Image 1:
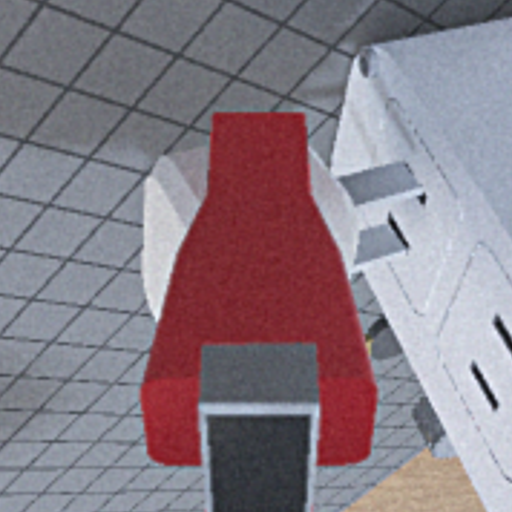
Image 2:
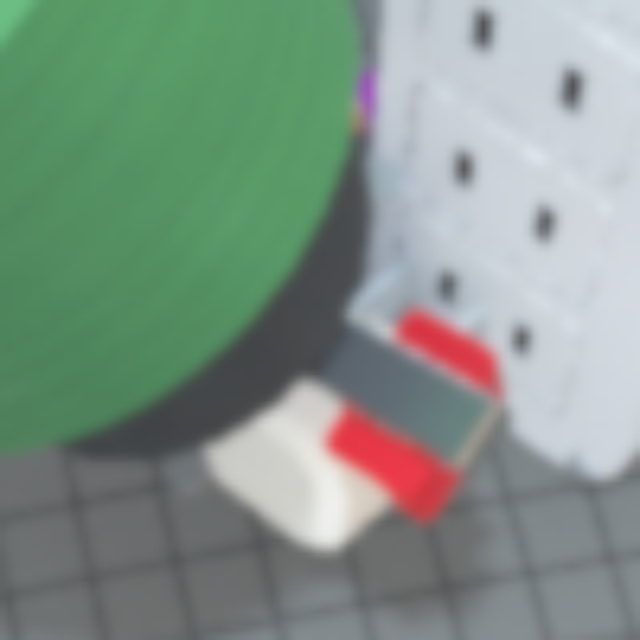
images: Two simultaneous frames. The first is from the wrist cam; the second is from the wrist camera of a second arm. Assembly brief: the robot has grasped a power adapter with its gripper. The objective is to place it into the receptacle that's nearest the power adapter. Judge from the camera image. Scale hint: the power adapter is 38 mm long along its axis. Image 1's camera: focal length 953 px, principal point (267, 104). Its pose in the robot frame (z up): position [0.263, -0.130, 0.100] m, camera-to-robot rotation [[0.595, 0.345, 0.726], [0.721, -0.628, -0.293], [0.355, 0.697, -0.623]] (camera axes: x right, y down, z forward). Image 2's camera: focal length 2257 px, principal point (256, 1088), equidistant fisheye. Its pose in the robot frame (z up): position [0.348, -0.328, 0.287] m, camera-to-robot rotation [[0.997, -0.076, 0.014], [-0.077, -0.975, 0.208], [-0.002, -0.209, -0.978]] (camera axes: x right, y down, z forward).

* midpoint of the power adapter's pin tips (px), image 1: (404, 208)
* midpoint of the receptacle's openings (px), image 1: (405, 209)
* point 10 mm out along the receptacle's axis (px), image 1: (348, 224)
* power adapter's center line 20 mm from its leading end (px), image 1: (289, 242)
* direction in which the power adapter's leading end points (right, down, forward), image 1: [0.89, -0.19, 0.42]
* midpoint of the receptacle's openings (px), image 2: (484, 313)
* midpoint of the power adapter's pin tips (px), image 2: (450, 296)
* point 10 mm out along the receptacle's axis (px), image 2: (437, 359)
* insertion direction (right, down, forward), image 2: [0.65, -0.74, 0.16]
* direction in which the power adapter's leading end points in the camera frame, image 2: [0.71, -0.67, 0.22]
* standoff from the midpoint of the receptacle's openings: 2.4 mm
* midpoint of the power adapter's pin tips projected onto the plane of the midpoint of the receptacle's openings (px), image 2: (461, 285)
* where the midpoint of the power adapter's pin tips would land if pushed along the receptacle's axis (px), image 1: (418, 205)
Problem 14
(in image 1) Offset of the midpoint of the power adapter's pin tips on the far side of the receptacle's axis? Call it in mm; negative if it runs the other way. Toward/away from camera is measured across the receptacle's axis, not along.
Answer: -4.9
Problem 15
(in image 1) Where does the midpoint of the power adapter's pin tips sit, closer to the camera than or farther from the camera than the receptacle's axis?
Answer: closer
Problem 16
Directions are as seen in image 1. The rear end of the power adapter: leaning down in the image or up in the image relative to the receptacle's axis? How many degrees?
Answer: 1 degree down
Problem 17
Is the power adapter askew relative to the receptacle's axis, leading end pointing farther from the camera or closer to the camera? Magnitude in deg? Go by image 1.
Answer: 6 degrees farther
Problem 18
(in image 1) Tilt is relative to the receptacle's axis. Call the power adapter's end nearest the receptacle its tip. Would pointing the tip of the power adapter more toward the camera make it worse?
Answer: No
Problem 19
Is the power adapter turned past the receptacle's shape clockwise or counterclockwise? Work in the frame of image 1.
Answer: counterclockwise
